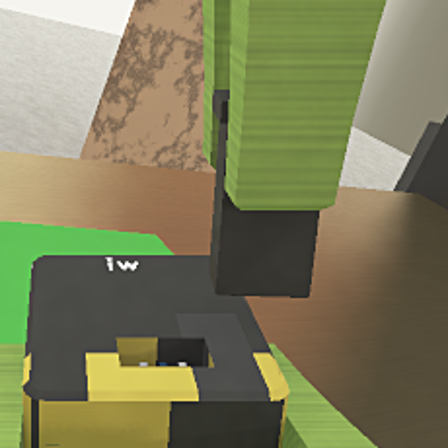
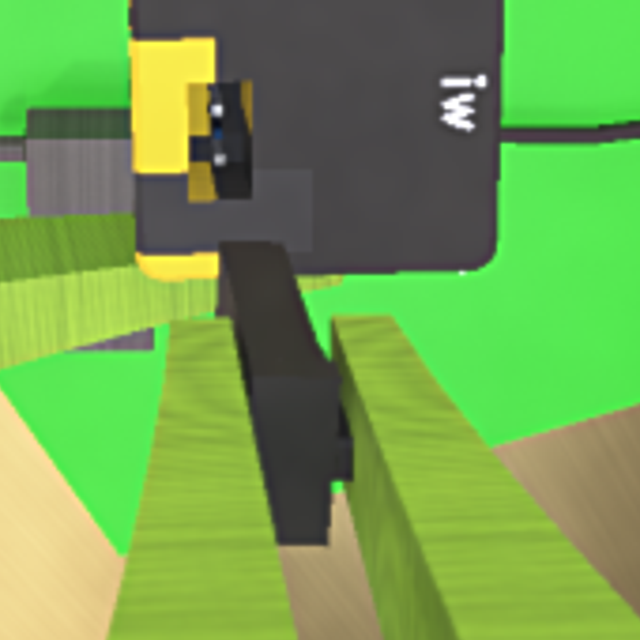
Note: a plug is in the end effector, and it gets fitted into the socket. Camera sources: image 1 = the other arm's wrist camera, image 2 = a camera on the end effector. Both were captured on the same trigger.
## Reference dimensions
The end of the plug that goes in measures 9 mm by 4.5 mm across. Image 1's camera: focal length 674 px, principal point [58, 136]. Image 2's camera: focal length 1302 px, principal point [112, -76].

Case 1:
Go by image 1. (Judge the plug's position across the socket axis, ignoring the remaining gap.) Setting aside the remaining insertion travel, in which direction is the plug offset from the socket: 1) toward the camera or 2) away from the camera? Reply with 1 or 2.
2
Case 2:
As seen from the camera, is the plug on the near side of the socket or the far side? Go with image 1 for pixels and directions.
far
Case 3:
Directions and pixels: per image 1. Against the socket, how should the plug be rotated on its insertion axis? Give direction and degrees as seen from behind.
Anticlockwise 4°
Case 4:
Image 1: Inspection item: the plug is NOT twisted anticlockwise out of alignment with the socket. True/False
True
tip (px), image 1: [257, 286]
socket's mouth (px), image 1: [163, 351]
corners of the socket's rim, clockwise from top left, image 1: [116, 337], [204, 337], [214, 366], [120, 366]
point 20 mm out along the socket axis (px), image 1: [174, 168]
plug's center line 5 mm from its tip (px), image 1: [261, 241]
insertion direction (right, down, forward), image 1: [0.00, 0.95, 0.31]
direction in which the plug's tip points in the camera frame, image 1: [0.00, 0.96, 0.29]
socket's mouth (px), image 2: [220, 141]
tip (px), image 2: [247, 298]
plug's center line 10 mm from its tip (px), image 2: [266, 372]
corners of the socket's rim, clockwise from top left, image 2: [186, 83], [251, 81], [252, 199], [188, 201]
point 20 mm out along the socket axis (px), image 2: [247, 259]
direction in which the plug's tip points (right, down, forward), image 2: [-0.03, -0.19, 0.98]
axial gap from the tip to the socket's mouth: 7 mm
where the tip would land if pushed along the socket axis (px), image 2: [237, 256]
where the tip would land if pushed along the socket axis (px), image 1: [251, 344]
